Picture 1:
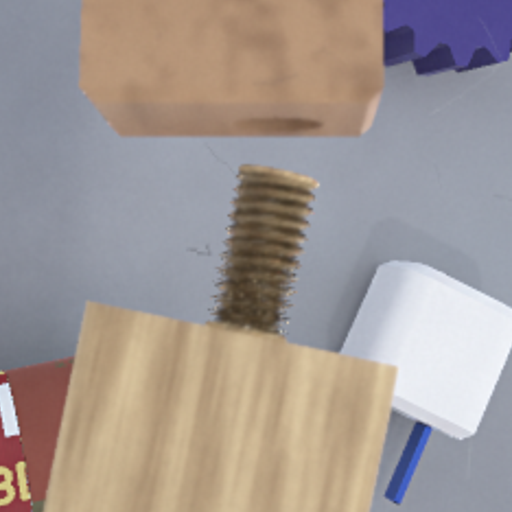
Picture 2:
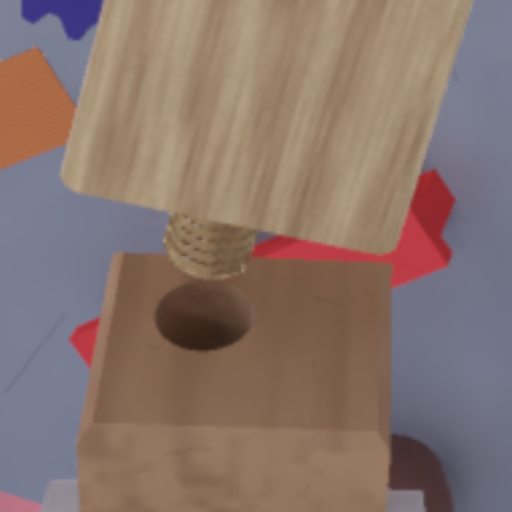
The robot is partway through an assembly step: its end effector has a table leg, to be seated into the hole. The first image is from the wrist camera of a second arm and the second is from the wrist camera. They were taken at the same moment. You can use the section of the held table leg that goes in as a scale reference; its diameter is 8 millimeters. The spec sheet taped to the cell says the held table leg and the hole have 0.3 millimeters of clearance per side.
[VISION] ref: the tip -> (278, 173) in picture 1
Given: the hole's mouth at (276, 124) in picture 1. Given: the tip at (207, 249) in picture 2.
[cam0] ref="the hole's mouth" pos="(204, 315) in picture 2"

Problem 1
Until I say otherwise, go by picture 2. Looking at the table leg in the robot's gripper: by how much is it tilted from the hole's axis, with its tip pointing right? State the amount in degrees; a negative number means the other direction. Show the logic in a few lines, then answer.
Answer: Tip at (207, 249)
20 mm back along its center line: (256, 72)
If it were straight, that would be at (208, 66)
The difference has a component of 48.7 px right
At about 12.14 px/mm, that's 48.7 / 12.14 = 4.0 mm
Its back end leans asin(4.0 / 20) = 12° that way, so its tip points left
=> -12
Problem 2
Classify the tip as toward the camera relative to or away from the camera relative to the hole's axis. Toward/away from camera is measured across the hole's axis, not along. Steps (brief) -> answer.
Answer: Picture 2: tip at (207, 249), hole at (204, 315)
Picture 1: tip at (278, 173), hole at (276, 124)
Let g be the gap along the axis, d the offset away from picture 2's camera, and s the offset to the right in picture 2
s ≈ 0.2 mm
In picture 2 it looks 5.6 mm out along the axis: 0.72 g + 0.69 d = 5.6
In picture 1 it looks 4.6 mm out along the axis: 0.99 g + 0.15 d + 0.01 s = 4.6
Solving: g = 4.1 mm, d = 3.9 mm
=> Away
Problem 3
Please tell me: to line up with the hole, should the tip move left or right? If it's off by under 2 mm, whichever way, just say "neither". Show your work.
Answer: Tip at (207, 249), hole at (204, 315)
Gap along the axis ≈ 4.1 mm
Pushed straight in, it lands at (206, 284)
Its miss has a component of 2.0 px right
Scale that way ≈ 11.41 px/mm
Offset = 2.0 / 11.41 = 0.2 mm
=> neither
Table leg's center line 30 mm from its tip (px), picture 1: (211, 498)
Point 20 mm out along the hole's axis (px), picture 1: (276, 345)
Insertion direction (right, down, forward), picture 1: [0.00, -0.98, 0.21]
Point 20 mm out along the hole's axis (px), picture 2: (205, 134)
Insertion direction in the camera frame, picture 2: [-0.08, 0.85, 0.51]
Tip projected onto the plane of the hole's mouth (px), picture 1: (278, 130)
